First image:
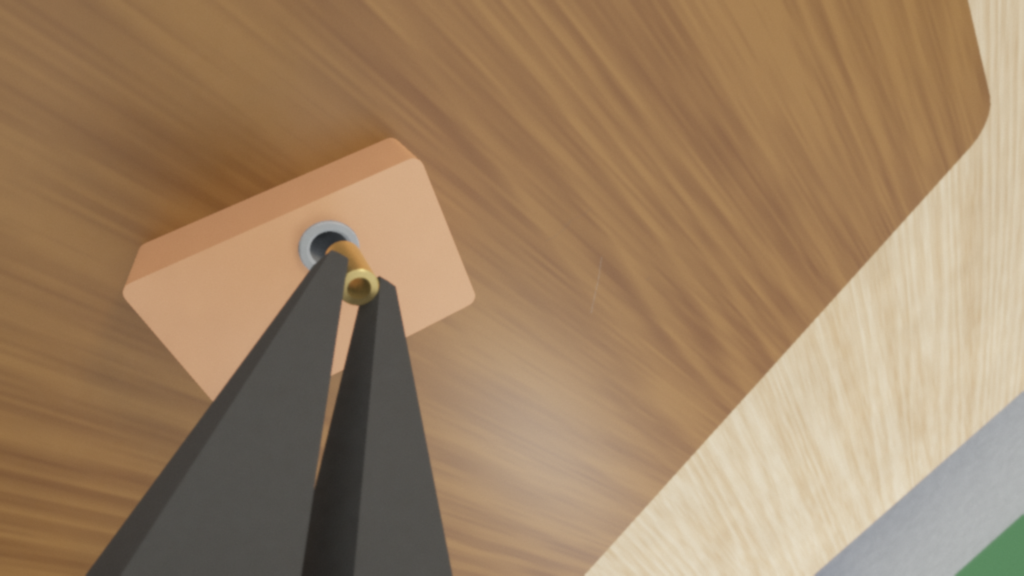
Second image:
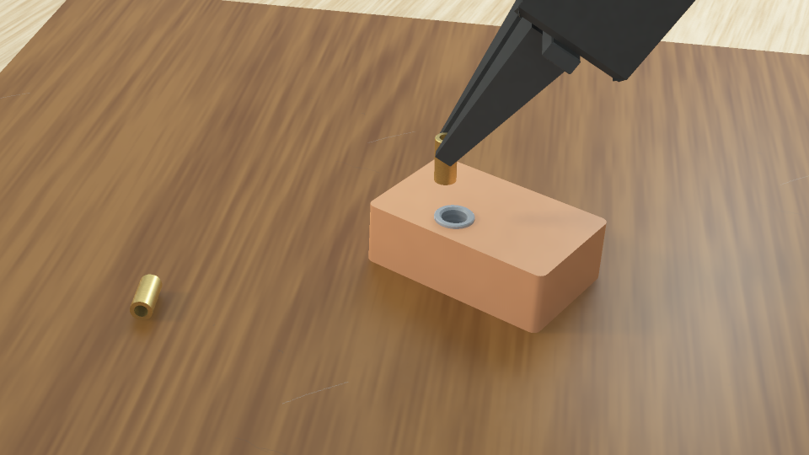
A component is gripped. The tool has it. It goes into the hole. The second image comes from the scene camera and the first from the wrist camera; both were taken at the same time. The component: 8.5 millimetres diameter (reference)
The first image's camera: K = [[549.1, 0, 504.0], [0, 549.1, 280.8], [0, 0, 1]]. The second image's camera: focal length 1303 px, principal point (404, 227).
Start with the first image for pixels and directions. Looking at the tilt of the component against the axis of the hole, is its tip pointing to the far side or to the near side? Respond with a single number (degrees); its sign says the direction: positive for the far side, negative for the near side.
1
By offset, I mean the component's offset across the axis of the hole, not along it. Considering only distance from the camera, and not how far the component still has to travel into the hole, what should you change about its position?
Move it farther from the camera
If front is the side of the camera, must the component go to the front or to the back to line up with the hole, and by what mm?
To the back, 4 mm.
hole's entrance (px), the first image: (330, 250)
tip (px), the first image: (343, 257)
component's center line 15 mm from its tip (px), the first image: (356, 282)
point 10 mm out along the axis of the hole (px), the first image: (335, 265)
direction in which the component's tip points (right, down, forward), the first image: [-0.43, -0.40, 0.81]
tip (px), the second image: (445, 179)
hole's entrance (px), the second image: (454, 215)
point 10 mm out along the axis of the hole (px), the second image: (456, 192)
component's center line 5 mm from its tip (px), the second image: (445, 168)
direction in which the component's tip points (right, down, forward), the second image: [-0.01, 0.85, 0.53]
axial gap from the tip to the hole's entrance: 16 mm
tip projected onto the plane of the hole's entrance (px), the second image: (442, 216)
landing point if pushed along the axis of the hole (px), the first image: (333, 233)
